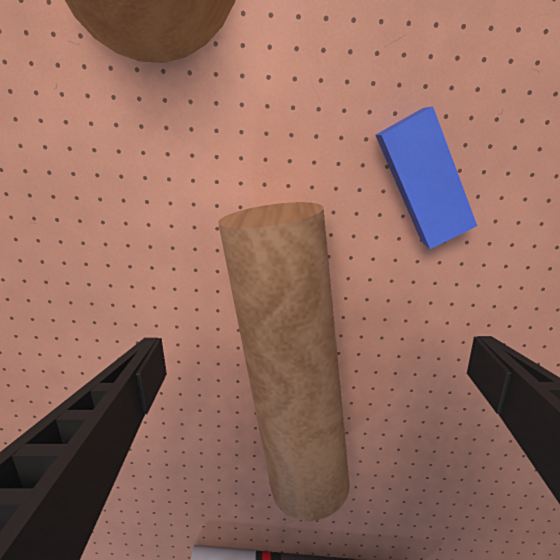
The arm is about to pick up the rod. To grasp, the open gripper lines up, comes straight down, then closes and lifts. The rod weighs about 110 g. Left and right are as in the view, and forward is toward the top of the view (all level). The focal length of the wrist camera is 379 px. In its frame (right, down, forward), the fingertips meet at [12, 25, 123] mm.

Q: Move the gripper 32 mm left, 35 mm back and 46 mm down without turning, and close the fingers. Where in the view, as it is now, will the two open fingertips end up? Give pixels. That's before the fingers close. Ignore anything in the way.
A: [134, 364] and [343, 364]

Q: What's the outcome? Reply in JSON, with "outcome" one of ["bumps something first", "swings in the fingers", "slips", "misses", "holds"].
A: {"outcome": "holds"}

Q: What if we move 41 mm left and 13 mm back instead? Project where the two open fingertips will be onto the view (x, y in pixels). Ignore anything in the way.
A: [48, 387] and [339, 387]

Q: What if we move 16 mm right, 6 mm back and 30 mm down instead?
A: [226, 328] and [471, 327]

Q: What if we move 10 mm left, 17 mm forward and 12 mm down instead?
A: [139, 295] and [432, 293]
